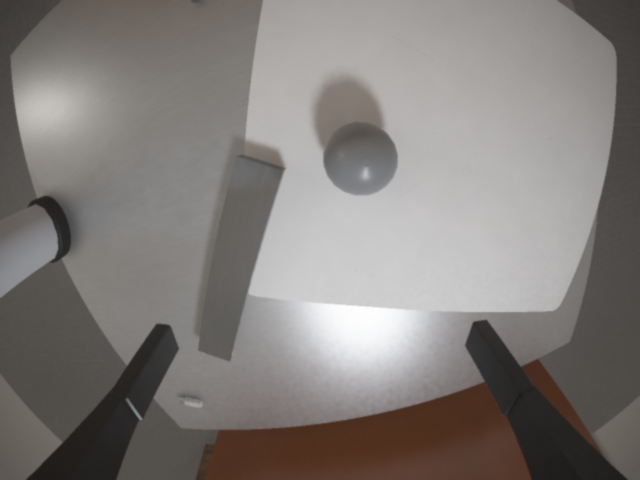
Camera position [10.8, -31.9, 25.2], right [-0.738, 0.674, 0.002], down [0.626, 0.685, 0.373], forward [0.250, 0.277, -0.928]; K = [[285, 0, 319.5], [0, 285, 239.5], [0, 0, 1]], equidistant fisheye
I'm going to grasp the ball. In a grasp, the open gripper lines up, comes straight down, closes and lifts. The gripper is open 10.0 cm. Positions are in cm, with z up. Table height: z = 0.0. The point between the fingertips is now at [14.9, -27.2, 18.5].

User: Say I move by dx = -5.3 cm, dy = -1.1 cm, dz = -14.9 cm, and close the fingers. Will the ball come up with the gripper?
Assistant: Yes.
